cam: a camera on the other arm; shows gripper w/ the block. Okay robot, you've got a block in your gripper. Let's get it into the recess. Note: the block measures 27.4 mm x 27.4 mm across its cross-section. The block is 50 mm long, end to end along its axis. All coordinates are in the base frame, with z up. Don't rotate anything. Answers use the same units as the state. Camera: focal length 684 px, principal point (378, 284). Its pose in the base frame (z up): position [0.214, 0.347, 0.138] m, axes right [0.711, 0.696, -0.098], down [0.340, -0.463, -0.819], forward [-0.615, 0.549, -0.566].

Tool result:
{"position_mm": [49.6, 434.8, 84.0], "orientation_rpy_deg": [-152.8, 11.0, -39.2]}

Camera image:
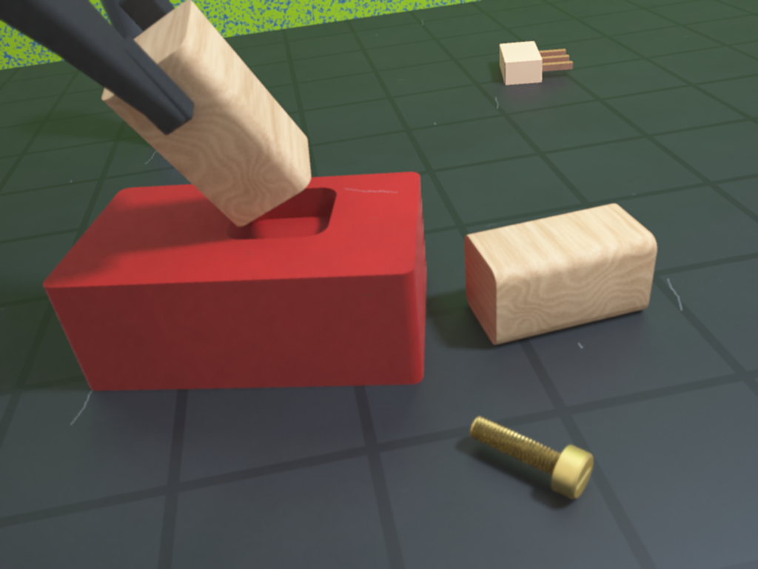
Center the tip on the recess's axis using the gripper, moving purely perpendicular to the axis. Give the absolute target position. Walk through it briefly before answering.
Now at [49.6, 434.8, 84.0]
Move by [-0.2, 1.9, 0.0]
x: 49.6 - 0.2 = 49.4
y: 434.8 + 1.9 = 436.7
z: 84.0 + 0.0 = 84.0
Answer: [49.4, 436.7, 84.0]
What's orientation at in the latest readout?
[-152.8, 11.0, -39.2]
